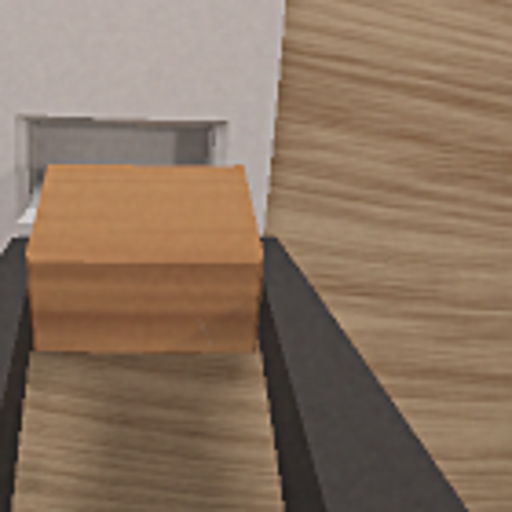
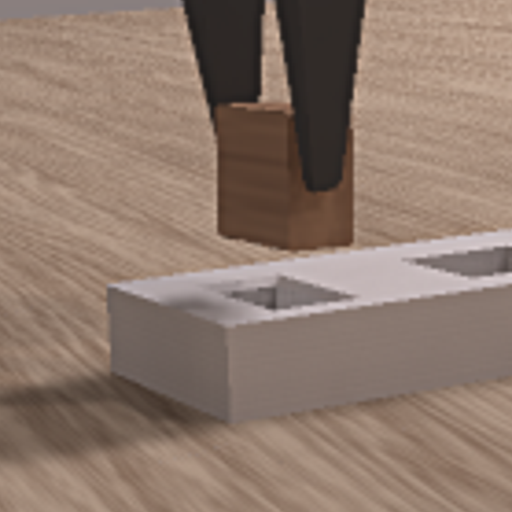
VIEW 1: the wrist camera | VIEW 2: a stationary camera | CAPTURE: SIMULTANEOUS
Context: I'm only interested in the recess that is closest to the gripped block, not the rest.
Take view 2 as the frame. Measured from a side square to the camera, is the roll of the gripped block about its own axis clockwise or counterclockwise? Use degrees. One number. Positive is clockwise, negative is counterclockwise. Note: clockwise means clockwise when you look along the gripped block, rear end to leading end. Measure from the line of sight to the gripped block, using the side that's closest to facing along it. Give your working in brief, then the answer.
Across its leading end, its midline runs from (255, 244) to (313, 239)
Square to the camera, that would run from (250, 242) to (318, 241)
So it's rolled about 31° counterclockwise
Answer: -31
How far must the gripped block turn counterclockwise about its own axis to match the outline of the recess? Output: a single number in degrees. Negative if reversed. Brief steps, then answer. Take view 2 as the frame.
Across its leading end, its midline runs from (255, 244) to (313, 239)
Matched to the recess, that would run from (254, 244) to (313, 239)
So it's rolled about 2° counterclockwise
Answer: -2
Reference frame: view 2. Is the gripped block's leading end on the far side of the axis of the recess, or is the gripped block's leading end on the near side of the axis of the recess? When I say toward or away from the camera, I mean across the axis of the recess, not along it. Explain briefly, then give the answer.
View 2: leading end at (284, 241), recess at (276, 292)
View 1: leading end at (145, 208), recess at (120, 174)
Let g be the gap along the axis, d the offset away from view 2's camera, and s the offset to the right in view 2
s ≈ 2.3 mm
In view 2 it looks 10.8 mm out along the axis: 0.98 g + 0.19 d = 10.8
In view 1 it looks 4.3 mm across the axis (right is positive): -0.88 d + 0.47 s = 4.3
Solving: g = 11.7 mm, d = -3.7 mm
Answer: near side
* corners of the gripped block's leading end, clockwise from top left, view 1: (52, 166), (239, 167), (235, 246), (55, 245)
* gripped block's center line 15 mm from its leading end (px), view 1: (145, 255)
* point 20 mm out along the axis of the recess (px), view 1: (117, 235)
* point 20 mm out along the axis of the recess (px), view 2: (272, 201)
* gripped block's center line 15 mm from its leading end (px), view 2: (283, 172)
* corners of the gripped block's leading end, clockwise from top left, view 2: (222, 237), (279, 232), (349, 246), (290, 252)
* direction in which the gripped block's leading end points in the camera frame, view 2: [0.02, 0.99, 0.15]
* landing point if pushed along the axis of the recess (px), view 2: (286, 294)
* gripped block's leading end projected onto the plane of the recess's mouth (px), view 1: (145, 174)
